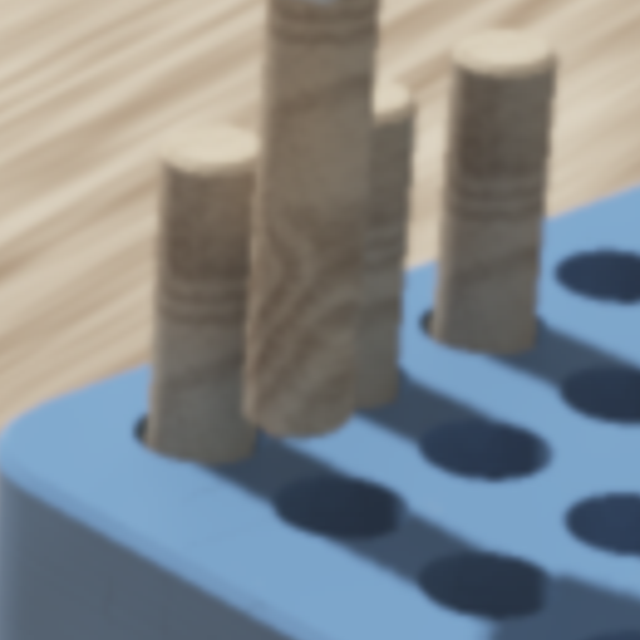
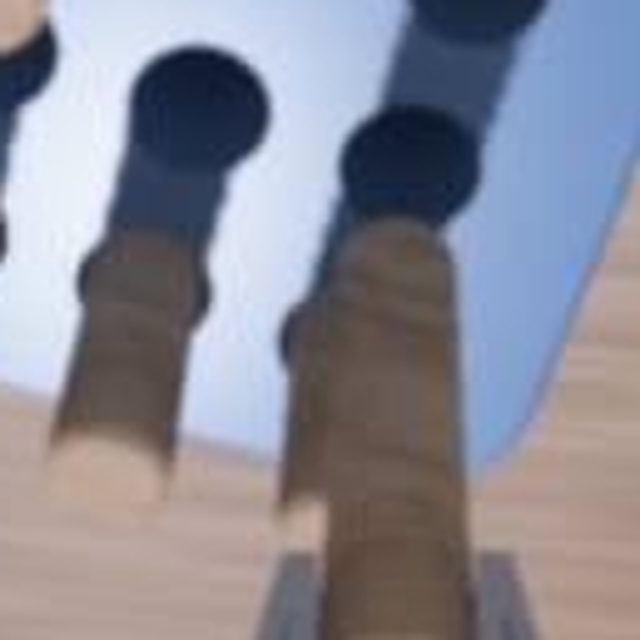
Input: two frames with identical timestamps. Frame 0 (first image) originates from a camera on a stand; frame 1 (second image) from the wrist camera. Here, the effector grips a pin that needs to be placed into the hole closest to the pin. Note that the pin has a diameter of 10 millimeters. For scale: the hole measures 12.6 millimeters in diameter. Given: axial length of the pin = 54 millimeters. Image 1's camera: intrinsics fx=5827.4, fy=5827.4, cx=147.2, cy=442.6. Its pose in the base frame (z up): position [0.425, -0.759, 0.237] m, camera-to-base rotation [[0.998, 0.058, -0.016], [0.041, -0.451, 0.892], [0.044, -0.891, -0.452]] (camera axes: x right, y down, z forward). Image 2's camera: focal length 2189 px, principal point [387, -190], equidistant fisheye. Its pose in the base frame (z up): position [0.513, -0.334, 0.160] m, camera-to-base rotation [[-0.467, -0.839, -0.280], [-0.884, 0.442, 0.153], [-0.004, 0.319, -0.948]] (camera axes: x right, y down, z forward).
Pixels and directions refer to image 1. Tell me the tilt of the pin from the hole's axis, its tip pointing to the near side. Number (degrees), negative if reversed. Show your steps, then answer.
If it were straight, the pin would be seen about 63° from end-on
It's seen about 63° from end-on
Its rear end leans 63 - 63 = 0°
Answer: 0
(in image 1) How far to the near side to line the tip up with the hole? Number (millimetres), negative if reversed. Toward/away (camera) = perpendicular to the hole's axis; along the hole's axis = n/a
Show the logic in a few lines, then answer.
Image 1: tip at [297, 418], hole at [341, 507]
Image 2: tip at [397, 266], hole at [409, 169]
Let g be the gap along the axis, d the offset away from image 1's camera, and s the offset to the right in image 1
s ≈ -4.4 mm
In image 1 it looks 7.7 mm out along the axis: 0.89 g + 0.46 d = 7.7
In image 2 it looks -1.1 mm across the axis (right is positive): -0.9 d - 0.44 s = -1.1
Solving: g = 6.9 mm, d = 3.4 mm
Answer: 3.4
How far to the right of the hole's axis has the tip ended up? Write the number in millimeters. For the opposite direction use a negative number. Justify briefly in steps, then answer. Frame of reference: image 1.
Tip at [297, 418], hole at [341, 507]
Gap along the axis ≈ 6.9 mm
Pushed straight in, it lands at [293, 486]
Its miss has a component of 49.2 px left
Scale that way ≈ 11.09 px/mm
Offset = 49.2 / 11.09 = 4.4 mm
Answer: -4.4
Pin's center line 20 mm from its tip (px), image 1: [310, 216]
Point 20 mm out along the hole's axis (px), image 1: [354, 306]
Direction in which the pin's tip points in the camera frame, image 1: [-0.04, 0.89, 0.45]
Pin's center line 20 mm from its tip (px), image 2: [397, 400]
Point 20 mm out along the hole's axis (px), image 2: [411, 291]
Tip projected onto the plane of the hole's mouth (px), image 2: [397, 225]
